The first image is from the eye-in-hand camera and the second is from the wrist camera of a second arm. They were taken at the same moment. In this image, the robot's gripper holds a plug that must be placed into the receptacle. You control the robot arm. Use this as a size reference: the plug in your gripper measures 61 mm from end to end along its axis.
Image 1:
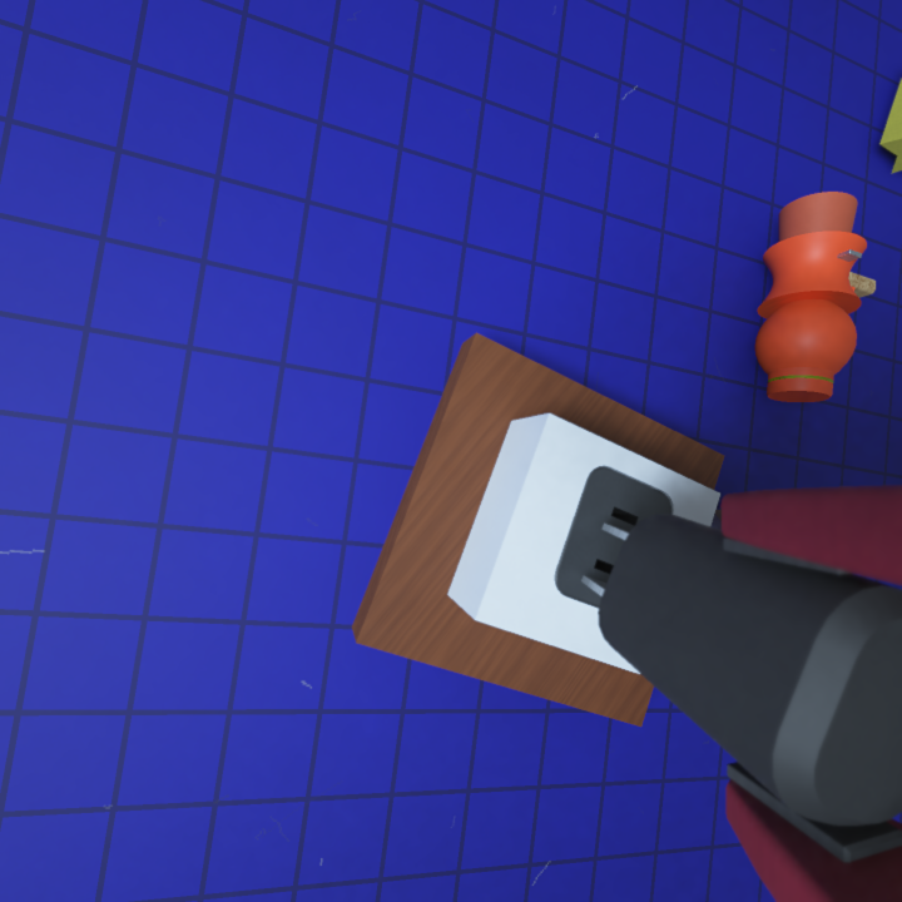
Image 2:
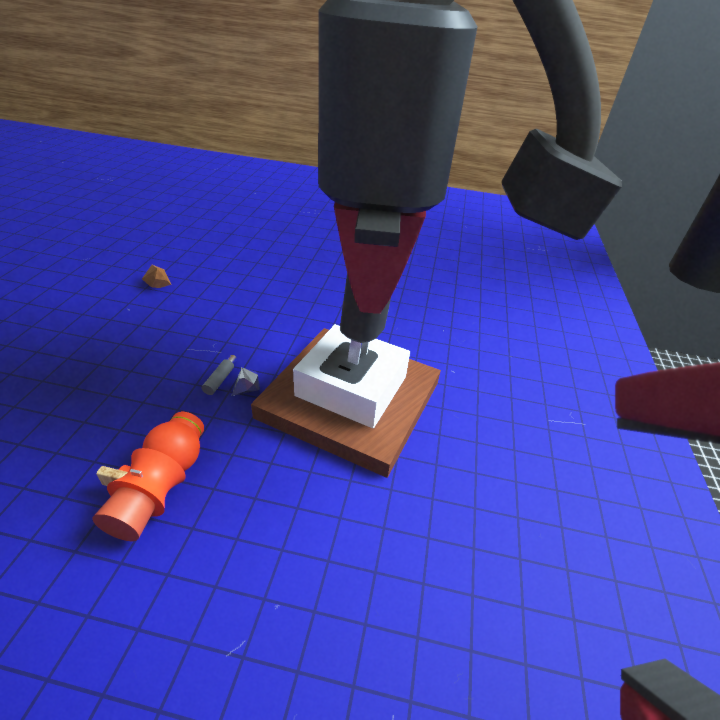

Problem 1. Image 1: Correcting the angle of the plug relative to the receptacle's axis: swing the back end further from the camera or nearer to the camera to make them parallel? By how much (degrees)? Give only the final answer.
further, 2 degrees
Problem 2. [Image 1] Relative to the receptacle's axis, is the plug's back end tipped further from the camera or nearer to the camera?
nearer
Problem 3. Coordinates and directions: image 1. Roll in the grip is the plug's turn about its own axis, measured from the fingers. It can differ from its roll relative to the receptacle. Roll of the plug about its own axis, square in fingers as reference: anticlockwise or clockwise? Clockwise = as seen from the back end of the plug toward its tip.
clockwise
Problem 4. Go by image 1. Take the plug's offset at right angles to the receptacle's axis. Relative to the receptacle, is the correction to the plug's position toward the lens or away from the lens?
Away from the lens
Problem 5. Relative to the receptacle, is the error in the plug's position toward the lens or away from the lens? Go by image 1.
Toward the lens
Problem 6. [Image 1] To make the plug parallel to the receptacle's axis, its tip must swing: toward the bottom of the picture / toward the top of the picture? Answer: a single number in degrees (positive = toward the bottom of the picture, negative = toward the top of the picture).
7
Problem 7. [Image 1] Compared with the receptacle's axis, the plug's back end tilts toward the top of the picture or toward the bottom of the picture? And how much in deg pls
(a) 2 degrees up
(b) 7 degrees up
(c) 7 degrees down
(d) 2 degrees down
c
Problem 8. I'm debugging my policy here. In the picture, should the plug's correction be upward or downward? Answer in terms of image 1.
Upward
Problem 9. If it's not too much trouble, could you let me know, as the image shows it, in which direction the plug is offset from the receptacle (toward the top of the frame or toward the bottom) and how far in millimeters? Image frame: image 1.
Toward the bottom of the frame, 3.9 mm
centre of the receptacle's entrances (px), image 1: (616, 542)
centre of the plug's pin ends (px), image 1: (603, 555)
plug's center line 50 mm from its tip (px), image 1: (798, 668)
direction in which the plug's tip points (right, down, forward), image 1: [-0.21, -0.09, 0.97]
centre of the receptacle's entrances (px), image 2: (349, 361)
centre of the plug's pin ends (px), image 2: (357, 357)
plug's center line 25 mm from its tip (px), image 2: (363, 320)
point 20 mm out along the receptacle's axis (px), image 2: (351, 334)
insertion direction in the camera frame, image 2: [-0.08, 0.75, 0.66]
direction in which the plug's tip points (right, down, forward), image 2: [-0.16, 0.81, 0.57]
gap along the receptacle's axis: 1.1 mm
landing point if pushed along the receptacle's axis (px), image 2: (357, 359)
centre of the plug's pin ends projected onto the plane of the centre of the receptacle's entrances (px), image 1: (600, 555)
